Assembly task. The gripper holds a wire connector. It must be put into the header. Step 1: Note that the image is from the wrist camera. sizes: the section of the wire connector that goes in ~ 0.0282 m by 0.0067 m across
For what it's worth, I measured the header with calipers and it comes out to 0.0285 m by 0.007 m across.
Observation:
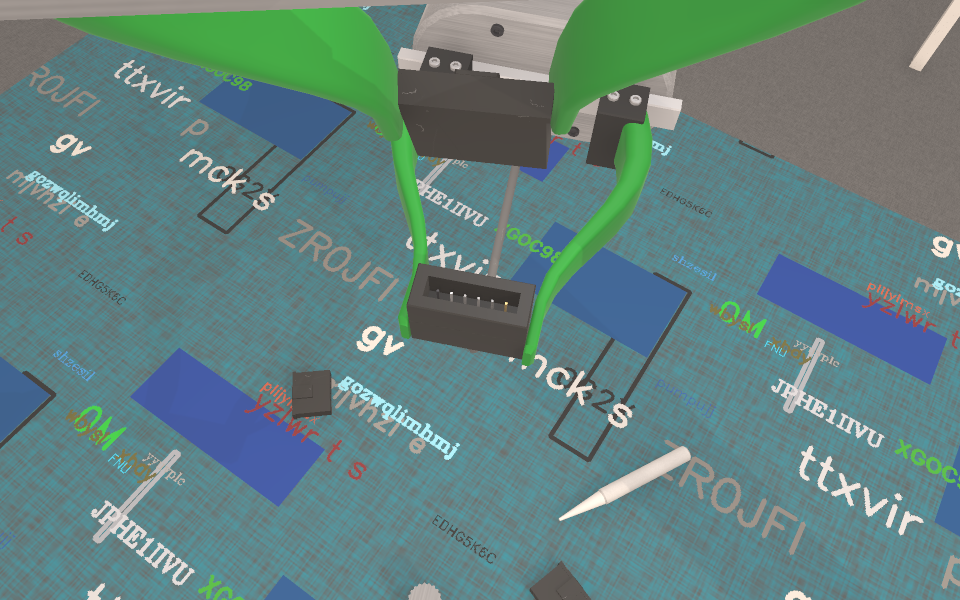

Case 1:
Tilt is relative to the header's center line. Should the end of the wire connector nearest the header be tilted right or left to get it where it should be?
left
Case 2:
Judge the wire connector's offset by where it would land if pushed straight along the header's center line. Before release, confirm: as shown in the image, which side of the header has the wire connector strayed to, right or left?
Right
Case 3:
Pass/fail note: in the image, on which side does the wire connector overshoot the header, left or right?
Right
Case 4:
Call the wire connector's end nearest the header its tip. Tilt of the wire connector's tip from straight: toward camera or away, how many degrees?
Away, 14°
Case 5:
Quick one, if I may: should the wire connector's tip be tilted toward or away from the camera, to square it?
Toward
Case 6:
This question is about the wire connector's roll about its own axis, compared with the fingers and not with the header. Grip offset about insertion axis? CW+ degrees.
+11°
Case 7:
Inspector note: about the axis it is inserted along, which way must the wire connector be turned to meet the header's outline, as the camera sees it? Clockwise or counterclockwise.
clockwise
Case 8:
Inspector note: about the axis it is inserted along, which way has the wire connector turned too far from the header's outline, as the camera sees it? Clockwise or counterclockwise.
counterclockwise
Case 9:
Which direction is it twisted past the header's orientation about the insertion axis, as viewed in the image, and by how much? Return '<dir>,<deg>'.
counterclockwise,2
